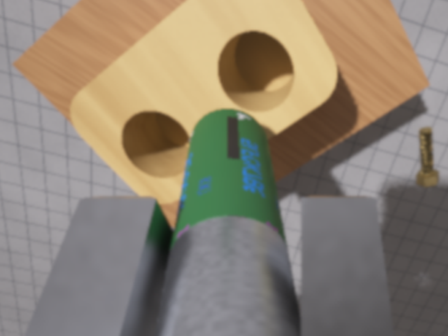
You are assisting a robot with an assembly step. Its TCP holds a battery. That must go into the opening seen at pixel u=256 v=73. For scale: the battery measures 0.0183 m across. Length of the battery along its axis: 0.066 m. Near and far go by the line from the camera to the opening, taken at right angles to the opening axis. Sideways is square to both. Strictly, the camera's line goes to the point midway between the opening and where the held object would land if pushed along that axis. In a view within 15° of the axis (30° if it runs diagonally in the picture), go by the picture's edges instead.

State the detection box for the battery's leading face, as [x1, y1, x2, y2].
[190, 107, 267, 177]
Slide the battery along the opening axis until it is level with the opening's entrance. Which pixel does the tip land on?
x=236, y=131
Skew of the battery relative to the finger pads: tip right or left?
Left
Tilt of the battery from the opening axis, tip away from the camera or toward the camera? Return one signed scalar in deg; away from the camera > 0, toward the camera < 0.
-1
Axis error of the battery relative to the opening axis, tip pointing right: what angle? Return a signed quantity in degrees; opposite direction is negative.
-11
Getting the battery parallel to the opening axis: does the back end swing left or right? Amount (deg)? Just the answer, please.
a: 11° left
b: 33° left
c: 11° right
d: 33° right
a
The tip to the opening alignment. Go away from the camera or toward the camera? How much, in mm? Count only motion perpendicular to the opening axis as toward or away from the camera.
Toward, 15.5 mm
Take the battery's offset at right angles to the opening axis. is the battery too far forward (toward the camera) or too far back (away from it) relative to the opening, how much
too far back, 15.5 mm
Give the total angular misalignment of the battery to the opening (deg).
11°
